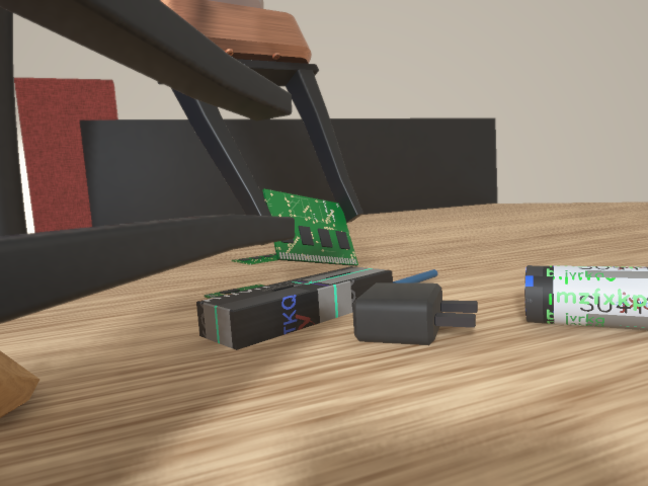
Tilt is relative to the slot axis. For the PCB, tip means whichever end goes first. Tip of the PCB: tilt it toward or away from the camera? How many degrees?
Away, 30°
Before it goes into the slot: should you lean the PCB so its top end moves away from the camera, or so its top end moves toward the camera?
toward
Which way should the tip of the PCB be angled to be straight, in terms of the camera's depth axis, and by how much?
Away from the camera, 30°
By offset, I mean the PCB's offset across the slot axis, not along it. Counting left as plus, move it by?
3.6 mm
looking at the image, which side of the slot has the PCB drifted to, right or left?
right
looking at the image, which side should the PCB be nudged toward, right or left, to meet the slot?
left
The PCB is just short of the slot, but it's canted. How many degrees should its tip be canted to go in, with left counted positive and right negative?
+9°
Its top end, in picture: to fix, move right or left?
right
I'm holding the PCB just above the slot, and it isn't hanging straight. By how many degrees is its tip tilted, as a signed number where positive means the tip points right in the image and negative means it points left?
9°
